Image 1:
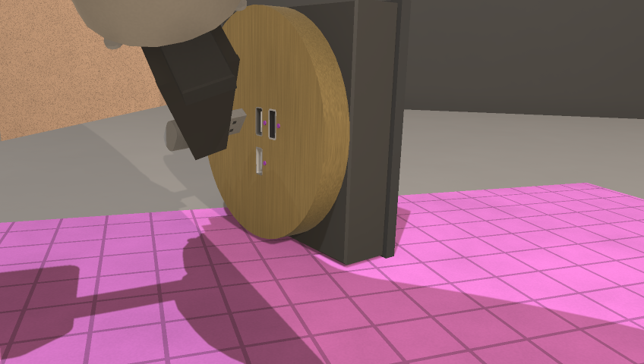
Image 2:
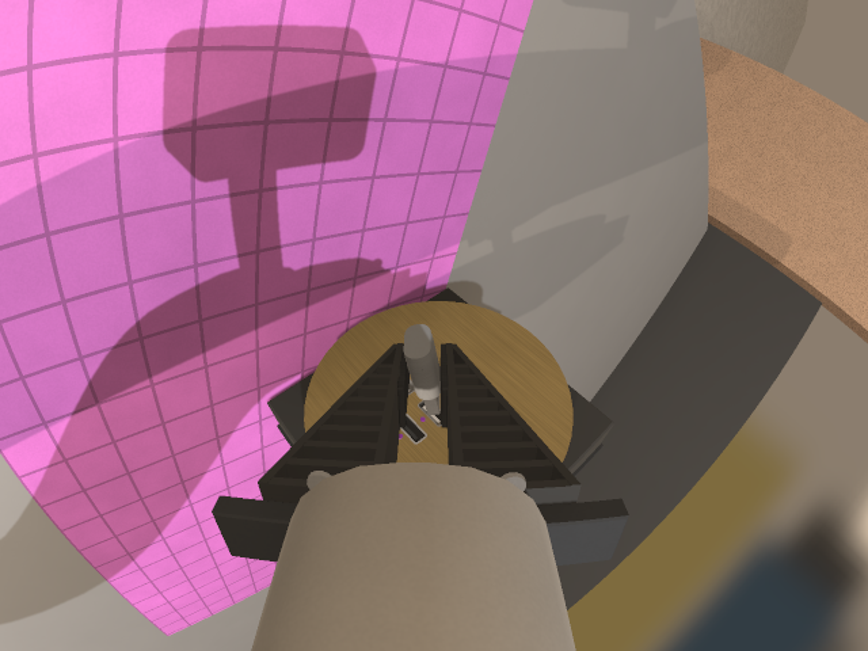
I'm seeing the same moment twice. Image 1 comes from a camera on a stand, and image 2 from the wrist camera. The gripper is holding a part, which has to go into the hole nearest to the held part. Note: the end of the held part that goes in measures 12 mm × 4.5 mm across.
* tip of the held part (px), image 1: (240, 120)
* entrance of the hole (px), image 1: (259, 121)
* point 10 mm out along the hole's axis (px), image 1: (240, 122)
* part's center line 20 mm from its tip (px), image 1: (202, 129)
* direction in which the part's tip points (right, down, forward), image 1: [0.73, -0.26, 0.63]
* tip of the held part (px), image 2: (434, 401)
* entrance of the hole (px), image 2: (433, 411)
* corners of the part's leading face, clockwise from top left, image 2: (428, 388), (439, 387), (440, 414), (427, 415)
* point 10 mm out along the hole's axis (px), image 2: (432, 398)
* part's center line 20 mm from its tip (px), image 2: (425, 369)
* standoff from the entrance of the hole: 10 mm
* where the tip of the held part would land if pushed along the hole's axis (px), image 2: (434, 414)
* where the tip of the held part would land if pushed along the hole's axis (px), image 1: (259, 119)

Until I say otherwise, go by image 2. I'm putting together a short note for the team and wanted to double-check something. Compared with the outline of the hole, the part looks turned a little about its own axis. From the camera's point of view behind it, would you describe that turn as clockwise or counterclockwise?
Clockwise

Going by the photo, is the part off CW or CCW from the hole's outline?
It's off 41° CW.

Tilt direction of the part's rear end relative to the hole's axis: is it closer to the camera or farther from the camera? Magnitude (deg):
2° farther

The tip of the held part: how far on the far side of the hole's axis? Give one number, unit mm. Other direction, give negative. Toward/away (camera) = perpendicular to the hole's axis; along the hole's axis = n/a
-1

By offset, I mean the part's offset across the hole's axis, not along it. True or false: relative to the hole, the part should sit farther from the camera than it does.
True

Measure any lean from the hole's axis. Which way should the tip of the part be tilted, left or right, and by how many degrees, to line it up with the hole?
Left, 8 degrees

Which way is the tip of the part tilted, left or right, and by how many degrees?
Right, 8 degrees
